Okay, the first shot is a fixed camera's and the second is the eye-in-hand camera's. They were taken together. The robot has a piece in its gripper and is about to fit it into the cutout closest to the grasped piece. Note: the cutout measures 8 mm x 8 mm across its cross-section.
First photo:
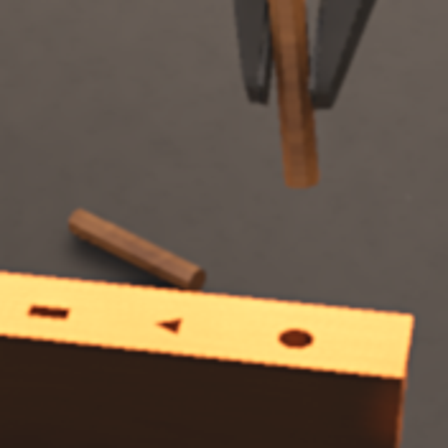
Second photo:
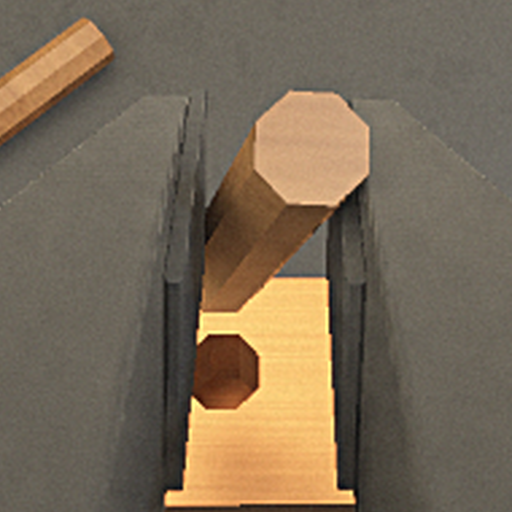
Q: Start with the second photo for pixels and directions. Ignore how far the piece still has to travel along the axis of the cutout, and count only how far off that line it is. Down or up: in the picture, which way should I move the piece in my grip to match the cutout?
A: up
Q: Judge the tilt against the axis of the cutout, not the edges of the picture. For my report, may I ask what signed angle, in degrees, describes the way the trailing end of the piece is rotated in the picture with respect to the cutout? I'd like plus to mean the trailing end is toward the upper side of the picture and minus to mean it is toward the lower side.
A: -7°
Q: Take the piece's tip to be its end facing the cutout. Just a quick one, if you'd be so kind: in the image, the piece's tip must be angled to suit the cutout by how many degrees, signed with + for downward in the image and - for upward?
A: +7°
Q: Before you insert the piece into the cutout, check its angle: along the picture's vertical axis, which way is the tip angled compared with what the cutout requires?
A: Up
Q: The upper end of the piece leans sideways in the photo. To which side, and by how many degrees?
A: Right, 8°
